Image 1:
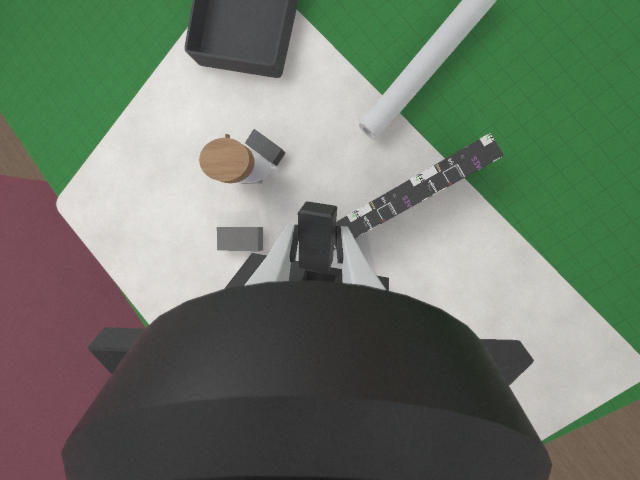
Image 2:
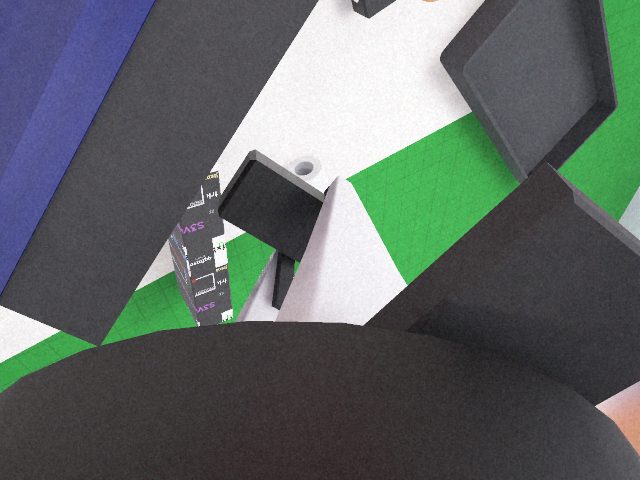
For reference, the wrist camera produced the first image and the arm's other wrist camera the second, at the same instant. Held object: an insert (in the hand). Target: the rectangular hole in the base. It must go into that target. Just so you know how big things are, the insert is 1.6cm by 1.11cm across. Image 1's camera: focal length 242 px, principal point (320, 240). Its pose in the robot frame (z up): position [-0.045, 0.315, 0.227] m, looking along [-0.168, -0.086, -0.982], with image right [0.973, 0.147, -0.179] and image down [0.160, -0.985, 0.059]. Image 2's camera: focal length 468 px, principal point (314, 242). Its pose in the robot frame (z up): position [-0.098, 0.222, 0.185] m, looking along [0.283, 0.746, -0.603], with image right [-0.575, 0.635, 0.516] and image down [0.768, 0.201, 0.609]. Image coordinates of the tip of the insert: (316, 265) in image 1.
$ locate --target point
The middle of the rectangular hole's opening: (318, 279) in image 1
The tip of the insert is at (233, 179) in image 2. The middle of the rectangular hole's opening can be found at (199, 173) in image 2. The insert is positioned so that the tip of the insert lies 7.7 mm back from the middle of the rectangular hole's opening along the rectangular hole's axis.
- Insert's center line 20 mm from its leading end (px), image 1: (317, 234)
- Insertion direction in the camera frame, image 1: [-0.04, 0.82, 0.57]
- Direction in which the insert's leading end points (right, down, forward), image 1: [-0.04, 0.82, 0.58]
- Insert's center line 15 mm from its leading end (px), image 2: (286, 211)
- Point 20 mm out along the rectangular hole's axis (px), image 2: (272, 216)
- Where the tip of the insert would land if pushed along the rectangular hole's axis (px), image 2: (205, 162)
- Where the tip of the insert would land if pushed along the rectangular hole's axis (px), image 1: (315, 275)

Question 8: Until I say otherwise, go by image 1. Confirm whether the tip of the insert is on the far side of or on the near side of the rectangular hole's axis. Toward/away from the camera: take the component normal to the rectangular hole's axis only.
Far side

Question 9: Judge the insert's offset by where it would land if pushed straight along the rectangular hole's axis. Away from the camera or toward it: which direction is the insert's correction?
Toward the camera.

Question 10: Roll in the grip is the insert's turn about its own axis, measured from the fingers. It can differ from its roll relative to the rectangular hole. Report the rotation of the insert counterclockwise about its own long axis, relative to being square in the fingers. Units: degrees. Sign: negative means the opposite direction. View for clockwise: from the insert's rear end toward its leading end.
-14

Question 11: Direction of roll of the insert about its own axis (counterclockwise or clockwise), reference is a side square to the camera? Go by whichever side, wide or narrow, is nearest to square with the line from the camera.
Clockwise
